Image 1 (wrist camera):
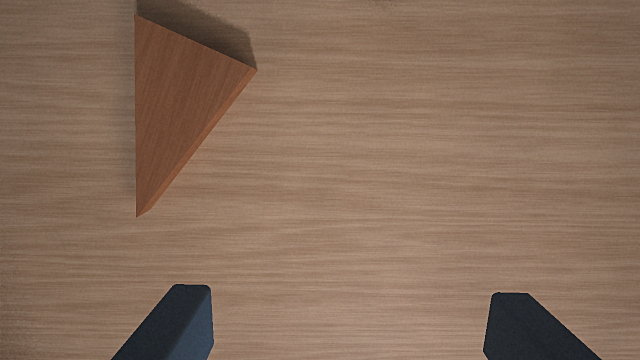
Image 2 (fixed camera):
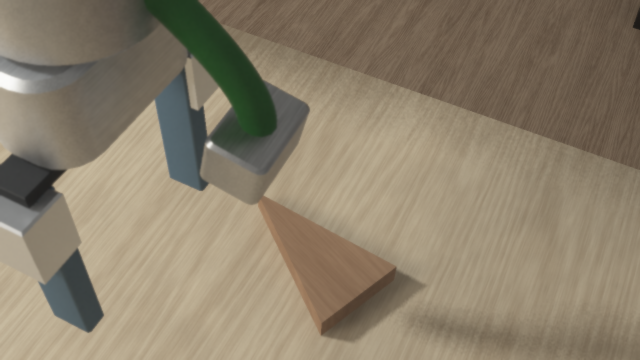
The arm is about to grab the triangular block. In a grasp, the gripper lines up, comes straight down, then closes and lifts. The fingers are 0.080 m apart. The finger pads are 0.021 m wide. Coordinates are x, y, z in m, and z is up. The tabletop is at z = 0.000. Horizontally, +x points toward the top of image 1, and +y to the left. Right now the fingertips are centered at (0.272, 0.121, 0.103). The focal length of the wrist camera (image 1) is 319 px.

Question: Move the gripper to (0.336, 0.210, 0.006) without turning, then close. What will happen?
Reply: It's held firmly, and lifts cleanly.

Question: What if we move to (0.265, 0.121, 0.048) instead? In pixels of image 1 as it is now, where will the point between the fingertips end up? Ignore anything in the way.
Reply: (339, 257)

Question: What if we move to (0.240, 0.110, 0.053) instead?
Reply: (362, 309)
